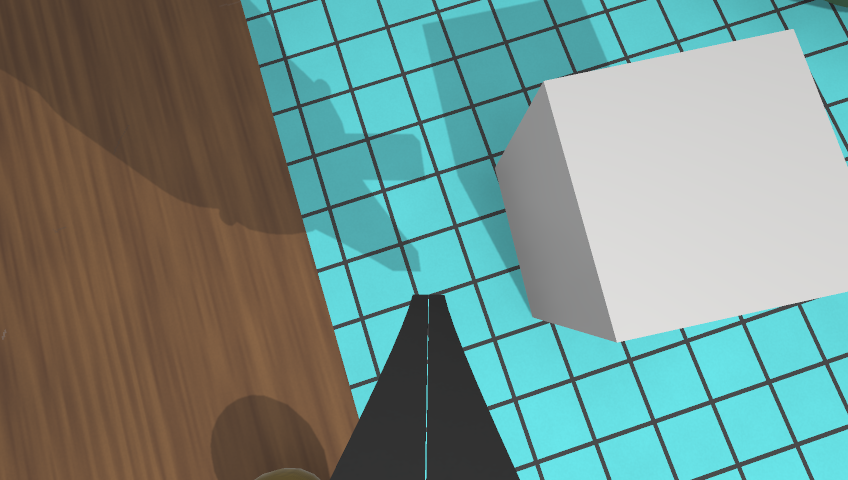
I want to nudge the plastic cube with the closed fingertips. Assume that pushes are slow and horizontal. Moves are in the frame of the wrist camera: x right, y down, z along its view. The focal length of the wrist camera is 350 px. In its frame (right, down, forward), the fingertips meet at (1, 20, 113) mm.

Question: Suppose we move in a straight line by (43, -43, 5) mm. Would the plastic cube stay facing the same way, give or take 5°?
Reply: No
